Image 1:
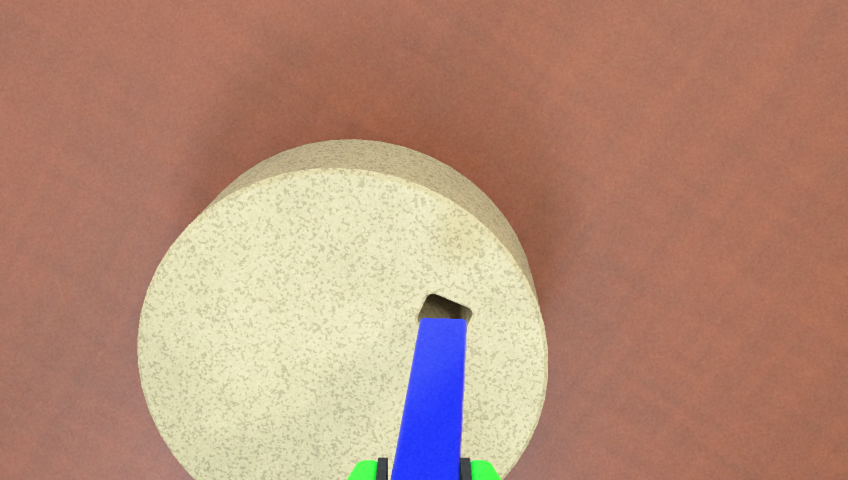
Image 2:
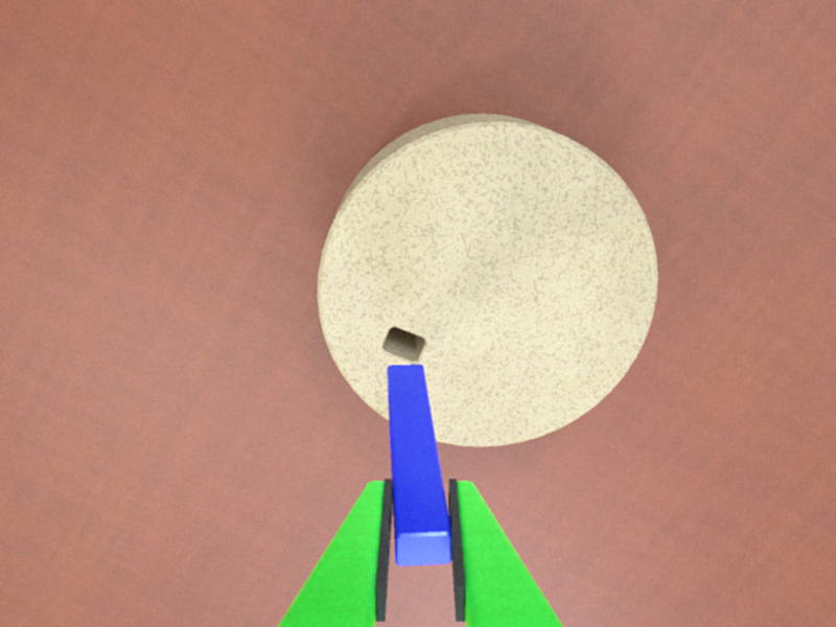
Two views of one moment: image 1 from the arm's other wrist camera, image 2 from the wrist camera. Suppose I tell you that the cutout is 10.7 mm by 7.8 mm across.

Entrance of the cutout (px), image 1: (444, 317)
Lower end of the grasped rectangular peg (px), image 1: (443, 332)
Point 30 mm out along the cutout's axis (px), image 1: (443, 380)
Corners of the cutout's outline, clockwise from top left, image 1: (429, 292), (474, 311), (460, 341), (414, 322)
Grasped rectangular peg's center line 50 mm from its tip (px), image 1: (427, 467)
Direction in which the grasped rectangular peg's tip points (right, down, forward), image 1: [0.07, -0.29, 0.95]
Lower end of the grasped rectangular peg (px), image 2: (405, 375)
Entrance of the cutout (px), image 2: (404, 345)
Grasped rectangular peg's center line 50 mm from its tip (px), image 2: (417, 491)
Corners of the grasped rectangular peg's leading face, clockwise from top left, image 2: (386, 364), (423, 363), (423, 386), (387, 387)
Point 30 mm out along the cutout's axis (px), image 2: (405, 394)
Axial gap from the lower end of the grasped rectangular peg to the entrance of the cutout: 14.2 mm
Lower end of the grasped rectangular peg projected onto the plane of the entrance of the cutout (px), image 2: (404, 353)
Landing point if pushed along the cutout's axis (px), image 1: (443, 306)

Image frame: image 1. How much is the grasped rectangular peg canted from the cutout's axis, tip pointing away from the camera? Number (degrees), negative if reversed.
+1

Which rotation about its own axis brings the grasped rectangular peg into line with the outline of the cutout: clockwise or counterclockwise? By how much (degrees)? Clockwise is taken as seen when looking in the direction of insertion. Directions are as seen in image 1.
Clockwise, 24°

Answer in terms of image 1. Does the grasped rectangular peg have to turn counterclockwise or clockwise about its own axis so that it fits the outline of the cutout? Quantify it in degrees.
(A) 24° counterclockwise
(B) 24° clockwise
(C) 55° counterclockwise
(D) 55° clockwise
B

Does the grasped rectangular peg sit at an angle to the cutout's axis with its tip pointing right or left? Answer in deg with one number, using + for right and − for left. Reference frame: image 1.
+2

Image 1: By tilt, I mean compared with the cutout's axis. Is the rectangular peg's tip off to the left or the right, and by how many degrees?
The right, 2°

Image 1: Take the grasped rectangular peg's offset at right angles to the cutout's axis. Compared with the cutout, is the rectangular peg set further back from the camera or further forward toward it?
Further forward

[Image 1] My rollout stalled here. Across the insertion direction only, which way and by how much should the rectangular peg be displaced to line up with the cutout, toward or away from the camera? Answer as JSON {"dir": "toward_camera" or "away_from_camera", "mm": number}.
{"dir": "away_from_camera", "mm": 2.5}

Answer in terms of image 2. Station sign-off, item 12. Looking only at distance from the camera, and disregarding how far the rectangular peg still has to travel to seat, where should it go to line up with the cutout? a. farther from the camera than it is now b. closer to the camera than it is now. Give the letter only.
b

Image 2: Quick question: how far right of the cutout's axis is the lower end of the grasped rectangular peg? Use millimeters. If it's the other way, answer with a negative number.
+0.2
